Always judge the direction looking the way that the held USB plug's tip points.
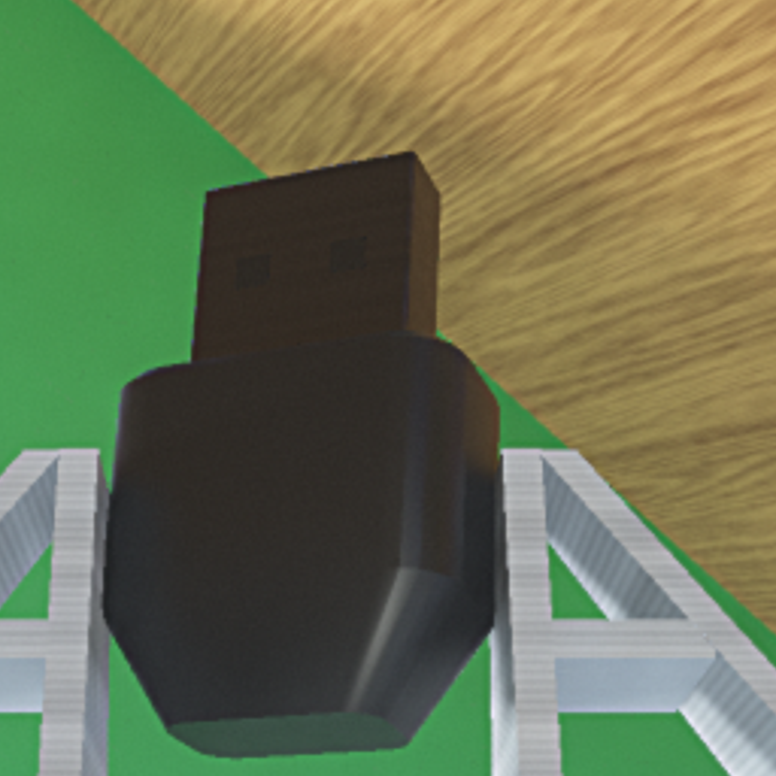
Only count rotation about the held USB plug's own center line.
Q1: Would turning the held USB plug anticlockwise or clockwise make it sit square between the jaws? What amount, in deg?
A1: Clockwise, 23.1 degrees
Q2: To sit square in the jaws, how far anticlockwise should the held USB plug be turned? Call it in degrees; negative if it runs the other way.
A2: -23.1
